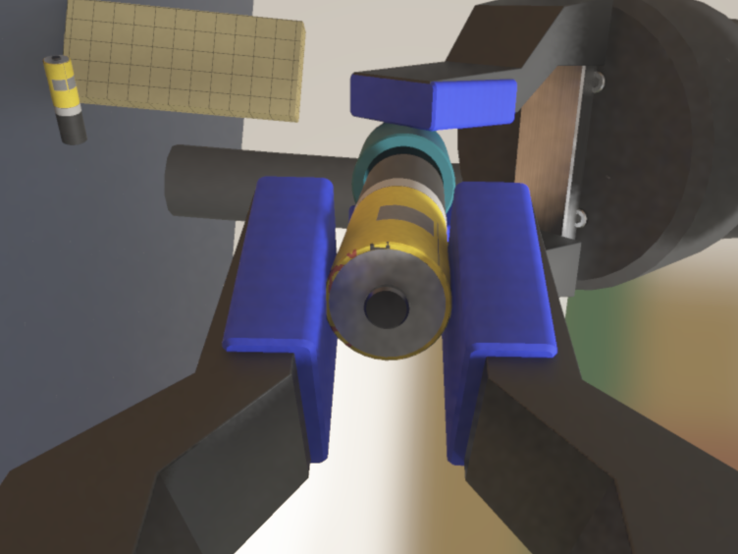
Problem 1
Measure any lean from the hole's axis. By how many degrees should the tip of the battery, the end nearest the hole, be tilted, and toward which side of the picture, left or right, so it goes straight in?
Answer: 1.7° to the left
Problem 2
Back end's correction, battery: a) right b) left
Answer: a
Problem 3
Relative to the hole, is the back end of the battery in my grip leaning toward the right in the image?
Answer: No
